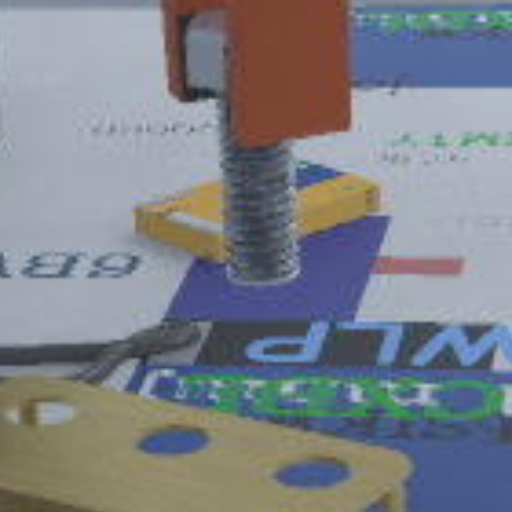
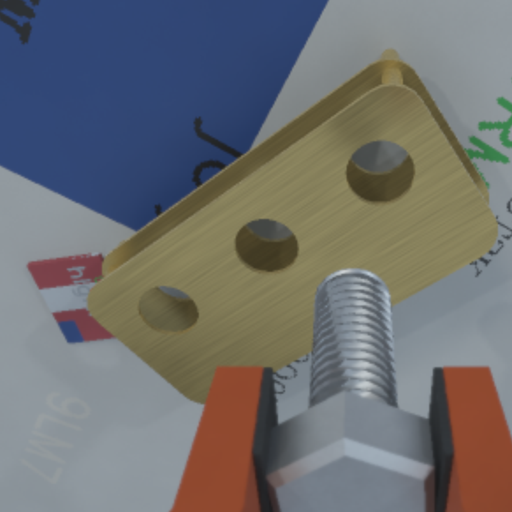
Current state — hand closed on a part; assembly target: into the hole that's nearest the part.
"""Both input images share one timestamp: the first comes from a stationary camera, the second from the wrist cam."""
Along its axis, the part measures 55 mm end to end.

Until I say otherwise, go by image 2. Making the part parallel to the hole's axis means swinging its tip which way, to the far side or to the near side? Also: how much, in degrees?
0.0°
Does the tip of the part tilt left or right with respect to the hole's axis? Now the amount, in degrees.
0.0°
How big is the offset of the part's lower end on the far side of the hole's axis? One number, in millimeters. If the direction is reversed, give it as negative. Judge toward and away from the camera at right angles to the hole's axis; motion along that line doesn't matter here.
6
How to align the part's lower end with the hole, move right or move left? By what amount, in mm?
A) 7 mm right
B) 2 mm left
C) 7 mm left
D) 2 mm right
A
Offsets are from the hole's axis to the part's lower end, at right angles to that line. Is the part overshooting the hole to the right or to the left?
left
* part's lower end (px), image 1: (262, 274)
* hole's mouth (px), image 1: (311, 471)
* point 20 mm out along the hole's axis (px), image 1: (307, 384)
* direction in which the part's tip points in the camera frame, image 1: [0.07, 0.95, 0.31]
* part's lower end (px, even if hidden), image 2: (353, 298)
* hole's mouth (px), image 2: (380, 174)
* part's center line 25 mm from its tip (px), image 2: (353, 379)
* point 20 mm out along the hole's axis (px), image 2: (382, 215)
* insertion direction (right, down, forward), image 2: [0.00, -0.68, 0.73]
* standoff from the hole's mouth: 44 mm
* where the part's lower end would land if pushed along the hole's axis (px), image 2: (353, 196)
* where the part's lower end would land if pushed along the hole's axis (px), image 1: (273, 465)
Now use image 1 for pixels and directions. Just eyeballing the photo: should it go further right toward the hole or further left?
It should go further right.
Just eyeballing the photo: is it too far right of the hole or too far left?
It's too far left.
